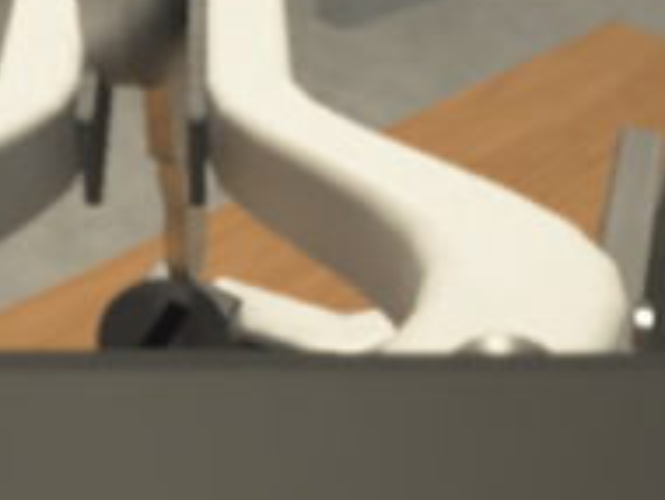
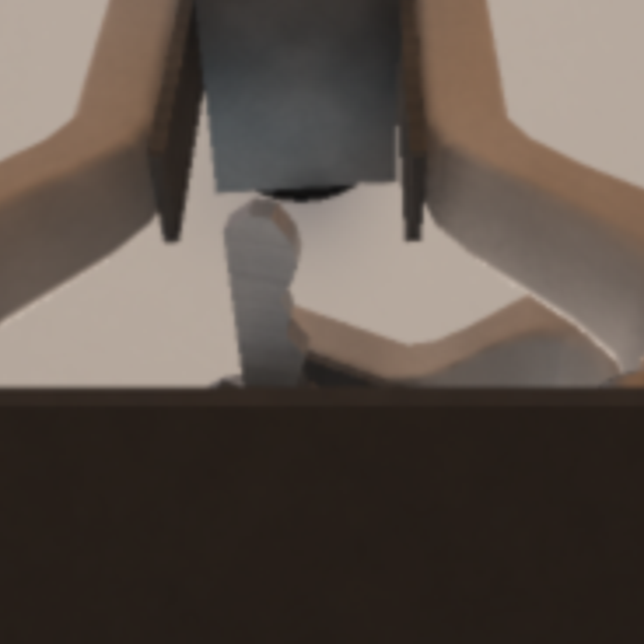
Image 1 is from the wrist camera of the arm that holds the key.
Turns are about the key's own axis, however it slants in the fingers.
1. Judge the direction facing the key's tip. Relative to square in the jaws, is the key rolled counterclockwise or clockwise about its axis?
counterclockwise
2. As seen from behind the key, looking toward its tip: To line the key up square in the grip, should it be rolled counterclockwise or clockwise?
counterclockwise
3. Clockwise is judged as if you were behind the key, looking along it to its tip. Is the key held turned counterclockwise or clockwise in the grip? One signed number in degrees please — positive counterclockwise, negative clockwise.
-13.4
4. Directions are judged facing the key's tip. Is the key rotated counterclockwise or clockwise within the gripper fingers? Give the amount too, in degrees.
13.4 deg counterclockwise
